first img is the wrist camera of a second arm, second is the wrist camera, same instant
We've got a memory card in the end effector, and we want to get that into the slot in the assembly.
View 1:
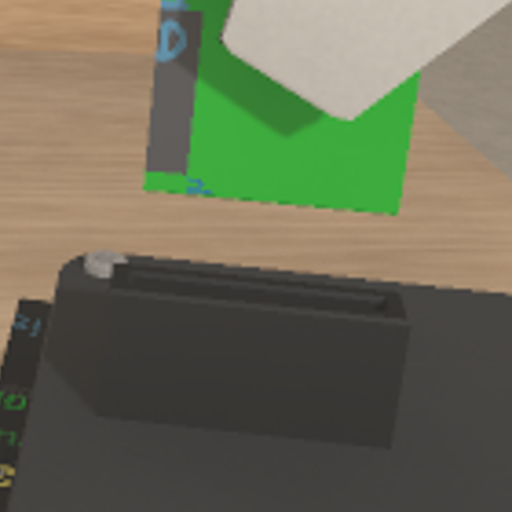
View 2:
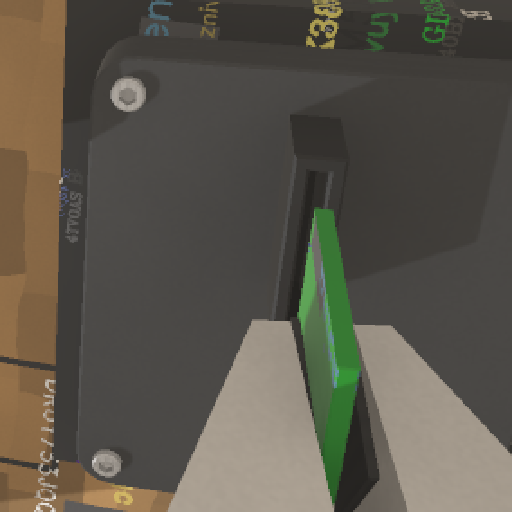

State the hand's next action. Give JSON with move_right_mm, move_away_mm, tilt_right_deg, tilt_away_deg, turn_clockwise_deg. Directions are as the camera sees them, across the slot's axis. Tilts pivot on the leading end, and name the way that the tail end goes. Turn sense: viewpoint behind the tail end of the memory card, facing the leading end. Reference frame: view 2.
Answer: {"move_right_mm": 0.1, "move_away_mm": 0.1, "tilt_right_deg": 0, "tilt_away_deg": 0, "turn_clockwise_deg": 0}
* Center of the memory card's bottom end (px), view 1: (269, 199)
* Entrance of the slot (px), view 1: (257, 290)
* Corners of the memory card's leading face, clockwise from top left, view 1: (143, 183), (395, 208), (398, 216), (142, 191)
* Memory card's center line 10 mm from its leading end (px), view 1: (281, 99)
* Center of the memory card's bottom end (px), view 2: (310, 292)
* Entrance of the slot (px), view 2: (307, 254)
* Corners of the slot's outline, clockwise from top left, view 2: (309, 172), (329, 174), (304, 330), (286, 328)
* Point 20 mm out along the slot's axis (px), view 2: (317, 341)
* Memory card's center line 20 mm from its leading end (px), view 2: (321, 392)
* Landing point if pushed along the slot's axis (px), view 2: (306, 254)
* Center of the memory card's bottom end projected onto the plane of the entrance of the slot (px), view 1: (257, 291)
